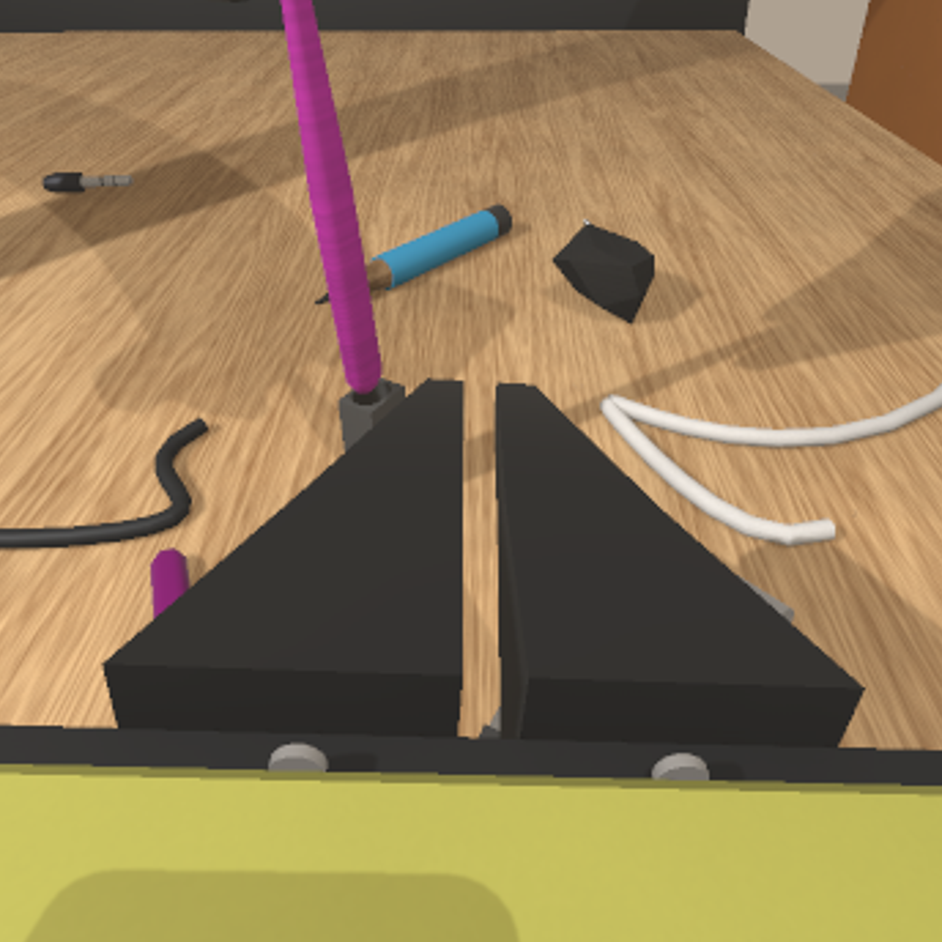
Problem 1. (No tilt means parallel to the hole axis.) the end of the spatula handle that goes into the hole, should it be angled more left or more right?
left

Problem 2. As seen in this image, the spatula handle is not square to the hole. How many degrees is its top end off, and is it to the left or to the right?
3 degrees, to the left

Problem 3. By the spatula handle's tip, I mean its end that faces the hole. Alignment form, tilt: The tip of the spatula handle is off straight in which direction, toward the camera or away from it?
The tip is off straight by 2° away from the camera.

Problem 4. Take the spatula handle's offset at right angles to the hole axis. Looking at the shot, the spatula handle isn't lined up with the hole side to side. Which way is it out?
Left

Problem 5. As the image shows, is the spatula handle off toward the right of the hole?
No
